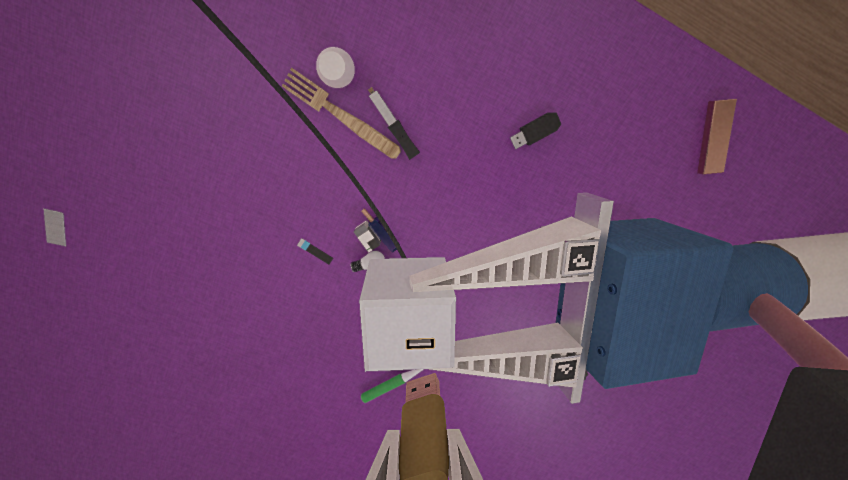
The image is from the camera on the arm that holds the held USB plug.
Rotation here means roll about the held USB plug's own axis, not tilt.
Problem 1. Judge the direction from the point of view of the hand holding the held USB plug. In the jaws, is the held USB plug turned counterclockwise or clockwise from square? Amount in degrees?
counterclockwise, 21 degrees

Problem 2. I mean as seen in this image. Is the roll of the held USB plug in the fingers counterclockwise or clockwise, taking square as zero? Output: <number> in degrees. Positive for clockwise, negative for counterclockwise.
-21

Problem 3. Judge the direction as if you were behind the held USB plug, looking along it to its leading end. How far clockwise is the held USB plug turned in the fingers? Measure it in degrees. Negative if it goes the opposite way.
-21

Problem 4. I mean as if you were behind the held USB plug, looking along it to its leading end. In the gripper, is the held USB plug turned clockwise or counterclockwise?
counterclockwise
